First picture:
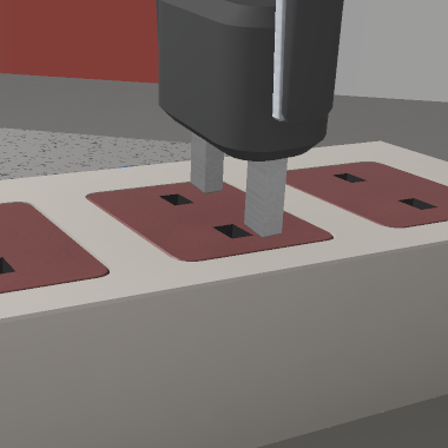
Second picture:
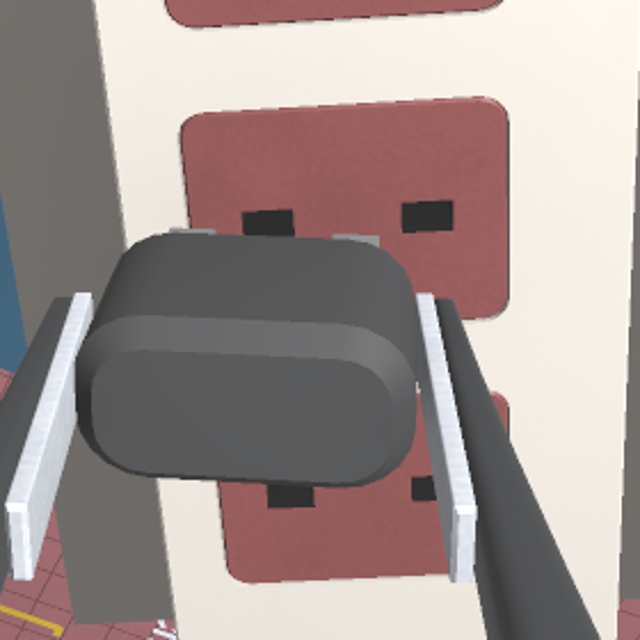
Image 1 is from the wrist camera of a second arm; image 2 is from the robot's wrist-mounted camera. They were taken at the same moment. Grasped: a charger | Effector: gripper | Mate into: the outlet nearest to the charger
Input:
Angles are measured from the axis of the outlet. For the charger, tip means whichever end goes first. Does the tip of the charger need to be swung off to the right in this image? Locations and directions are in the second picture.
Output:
No.

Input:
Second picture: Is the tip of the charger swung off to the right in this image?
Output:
Yes.

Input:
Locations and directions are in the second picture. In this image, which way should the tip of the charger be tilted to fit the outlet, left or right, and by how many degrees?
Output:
Left, 4 degrees

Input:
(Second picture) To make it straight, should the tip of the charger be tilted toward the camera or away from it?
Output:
The tip should be tilted 5° toward the camera.

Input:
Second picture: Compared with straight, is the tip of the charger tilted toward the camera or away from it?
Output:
The tip is tilted 5° away from the camera.

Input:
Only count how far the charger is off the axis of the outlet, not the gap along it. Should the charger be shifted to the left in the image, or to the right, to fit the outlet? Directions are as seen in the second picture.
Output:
It should be shifted to the right.

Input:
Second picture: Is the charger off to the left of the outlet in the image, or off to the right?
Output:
It's off to the left.

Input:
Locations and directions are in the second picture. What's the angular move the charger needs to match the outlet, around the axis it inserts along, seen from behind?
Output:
4 degrees counterclockwise
